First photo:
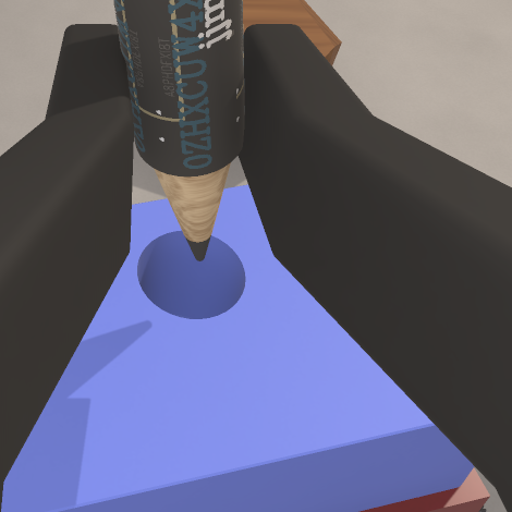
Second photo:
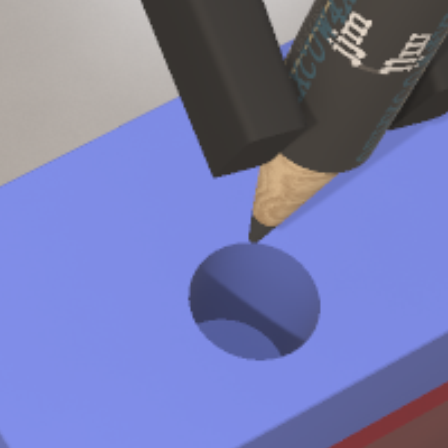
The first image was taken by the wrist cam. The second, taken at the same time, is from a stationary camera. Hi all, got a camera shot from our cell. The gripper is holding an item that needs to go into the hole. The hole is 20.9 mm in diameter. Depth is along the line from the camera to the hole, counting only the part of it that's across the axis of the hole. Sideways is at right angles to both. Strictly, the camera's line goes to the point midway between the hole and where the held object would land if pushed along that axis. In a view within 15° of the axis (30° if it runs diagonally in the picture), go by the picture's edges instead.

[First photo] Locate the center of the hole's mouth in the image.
(191,272)
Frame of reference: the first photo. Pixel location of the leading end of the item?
(199,257)
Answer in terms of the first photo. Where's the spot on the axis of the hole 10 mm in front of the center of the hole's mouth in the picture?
(195,240)
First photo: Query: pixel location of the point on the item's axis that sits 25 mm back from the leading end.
(192,165)
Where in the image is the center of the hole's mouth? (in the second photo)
(254,300)
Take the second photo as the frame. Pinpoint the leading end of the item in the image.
(253,238)
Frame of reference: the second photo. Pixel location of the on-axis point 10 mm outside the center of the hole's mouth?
(264,273)
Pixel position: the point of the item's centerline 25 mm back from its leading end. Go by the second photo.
(303,150)
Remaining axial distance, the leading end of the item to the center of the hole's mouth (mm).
11.8 mm
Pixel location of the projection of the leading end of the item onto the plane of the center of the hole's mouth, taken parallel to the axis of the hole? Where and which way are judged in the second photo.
(241,272)
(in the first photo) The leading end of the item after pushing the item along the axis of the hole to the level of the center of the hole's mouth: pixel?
(193,295)
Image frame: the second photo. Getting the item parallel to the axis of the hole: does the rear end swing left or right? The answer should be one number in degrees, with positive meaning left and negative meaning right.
6
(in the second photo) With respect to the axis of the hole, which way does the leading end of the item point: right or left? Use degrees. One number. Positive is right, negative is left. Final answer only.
-6
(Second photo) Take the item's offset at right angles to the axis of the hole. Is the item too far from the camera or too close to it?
Too far from the camera, by 4.1 mm.
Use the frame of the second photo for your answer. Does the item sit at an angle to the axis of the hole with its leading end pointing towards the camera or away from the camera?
towards
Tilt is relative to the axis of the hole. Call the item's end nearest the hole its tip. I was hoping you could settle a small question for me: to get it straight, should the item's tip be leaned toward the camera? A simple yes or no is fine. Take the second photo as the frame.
No
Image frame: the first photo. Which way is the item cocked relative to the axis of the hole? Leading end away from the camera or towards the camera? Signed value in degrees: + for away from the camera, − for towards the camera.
3
